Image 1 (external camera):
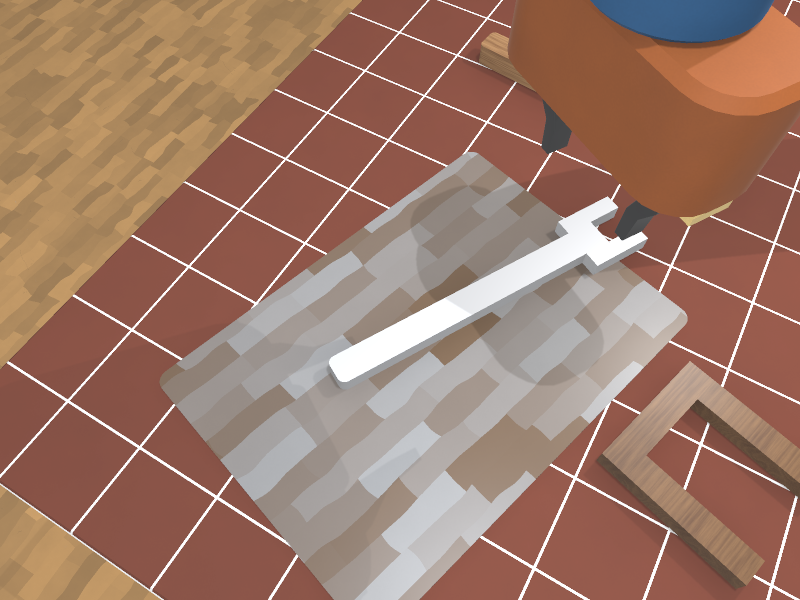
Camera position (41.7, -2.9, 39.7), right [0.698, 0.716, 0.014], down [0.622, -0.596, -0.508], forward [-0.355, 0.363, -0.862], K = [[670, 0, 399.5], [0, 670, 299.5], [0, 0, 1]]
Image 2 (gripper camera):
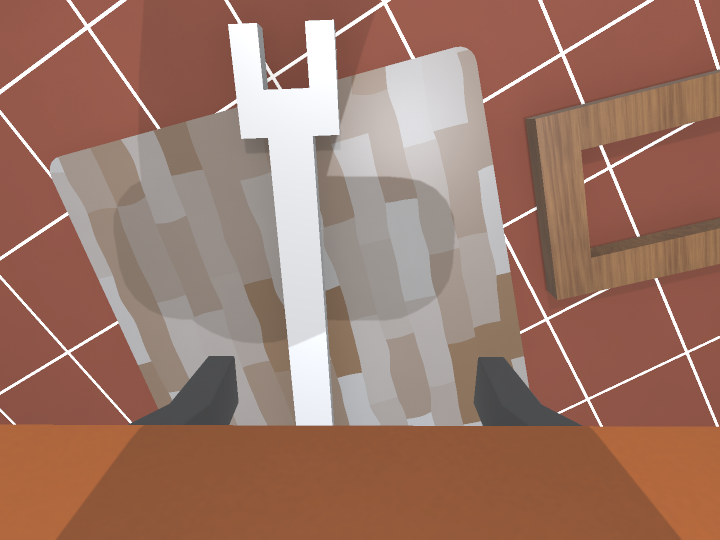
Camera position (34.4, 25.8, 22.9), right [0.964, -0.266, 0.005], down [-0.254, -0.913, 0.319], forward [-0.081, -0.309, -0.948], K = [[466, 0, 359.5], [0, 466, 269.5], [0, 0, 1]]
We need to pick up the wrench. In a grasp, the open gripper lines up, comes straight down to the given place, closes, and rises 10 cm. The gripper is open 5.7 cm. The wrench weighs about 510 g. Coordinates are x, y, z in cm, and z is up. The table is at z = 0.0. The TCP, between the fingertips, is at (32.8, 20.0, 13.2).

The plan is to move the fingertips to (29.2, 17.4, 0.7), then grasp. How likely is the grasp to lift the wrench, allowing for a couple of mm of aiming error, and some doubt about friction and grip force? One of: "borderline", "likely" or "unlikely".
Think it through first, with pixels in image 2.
Open fingertips: (248, 307) and (358, 307)
Their height above the table: 0.7 cm
Way in: clear.
The fingers overlap it by 0.5 cm from their tips.
Width at the pads: 2.0 cm
Once gripped, the pads press on it head-on.
Weight: about 510 g
Center of mass: (302, 266), 2.2 cm horizontally from the middle of where it's gripped
The pads can hold that.
Answer: likely

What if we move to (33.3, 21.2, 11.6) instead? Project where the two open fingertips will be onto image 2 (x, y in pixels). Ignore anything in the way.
(253, 302) and (471, 303)

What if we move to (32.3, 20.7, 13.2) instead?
(207, 361) and (450, 362)
